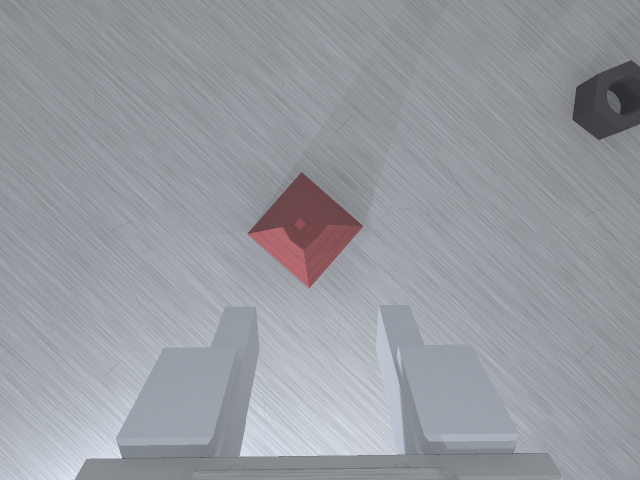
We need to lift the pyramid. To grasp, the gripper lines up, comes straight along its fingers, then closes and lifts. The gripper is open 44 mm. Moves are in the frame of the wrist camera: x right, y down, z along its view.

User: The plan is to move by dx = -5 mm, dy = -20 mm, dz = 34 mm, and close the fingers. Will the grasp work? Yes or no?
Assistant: No

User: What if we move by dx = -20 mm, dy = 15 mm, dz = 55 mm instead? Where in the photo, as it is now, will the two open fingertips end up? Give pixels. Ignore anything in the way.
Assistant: [235, 332] and [321, 331]

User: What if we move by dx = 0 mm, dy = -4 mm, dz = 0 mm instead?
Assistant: [258, 316] and [376, 315]

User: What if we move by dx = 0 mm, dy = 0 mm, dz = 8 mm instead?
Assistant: [261, 322] and [373, 321]
